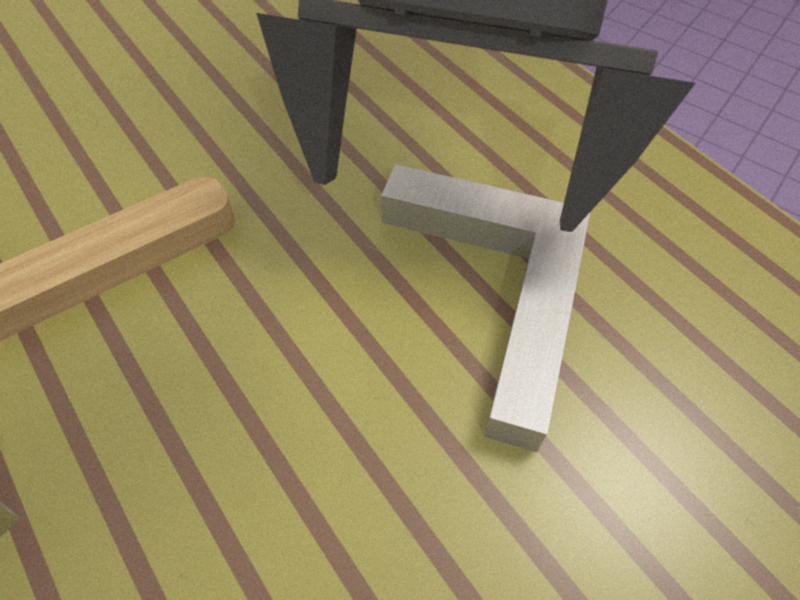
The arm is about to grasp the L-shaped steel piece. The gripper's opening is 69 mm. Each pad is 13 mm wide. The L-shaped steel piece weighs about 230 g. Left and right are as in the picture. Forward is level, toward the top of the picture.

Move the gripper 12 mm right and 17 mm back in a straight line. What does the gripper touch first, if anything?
Nothing
